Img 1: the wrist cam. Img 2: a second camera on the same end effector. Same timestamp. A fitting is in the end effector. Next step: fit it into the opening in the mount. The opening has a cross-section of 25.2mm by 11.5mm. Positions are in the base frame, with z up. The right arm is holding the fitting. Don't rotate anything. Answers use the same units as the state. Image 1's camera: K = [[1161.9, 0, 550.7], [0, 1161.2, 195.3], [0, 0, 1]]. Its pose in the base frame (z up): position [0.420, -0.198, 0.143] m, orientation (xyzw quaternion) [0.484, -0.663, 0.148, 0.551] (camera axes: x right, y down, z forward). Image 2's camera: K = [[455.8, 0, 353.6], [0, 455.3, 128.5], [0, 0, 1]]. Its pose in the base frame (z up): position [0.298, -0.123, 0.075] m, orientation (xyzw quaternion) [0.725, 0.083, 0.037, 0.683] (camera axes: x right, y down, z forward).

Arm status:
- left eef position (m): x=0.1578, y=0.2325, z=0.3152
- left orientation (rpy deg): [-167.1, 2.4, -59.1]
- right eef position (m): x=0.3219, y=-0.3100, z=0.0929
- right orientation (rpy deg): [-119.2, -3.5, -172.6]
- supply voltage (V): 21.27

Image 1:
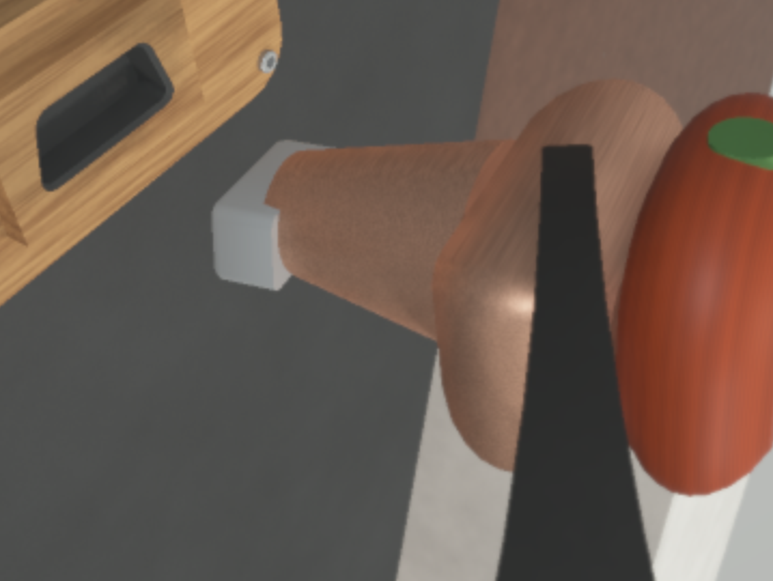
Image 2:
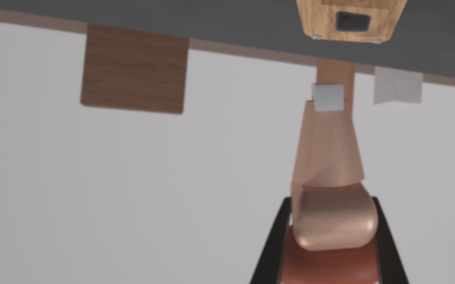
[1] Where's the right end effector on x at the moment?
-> 0.3219
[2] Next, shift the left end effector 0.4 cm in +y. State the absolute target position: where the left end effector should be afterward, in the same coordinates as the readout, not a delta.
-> x=0.1578, y=0.2365, z=0.3152
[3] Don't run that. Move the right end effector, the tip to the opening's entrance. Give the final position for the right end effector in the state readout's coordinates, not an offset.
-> x=0.3302, y=-0.3066, z=0.0686
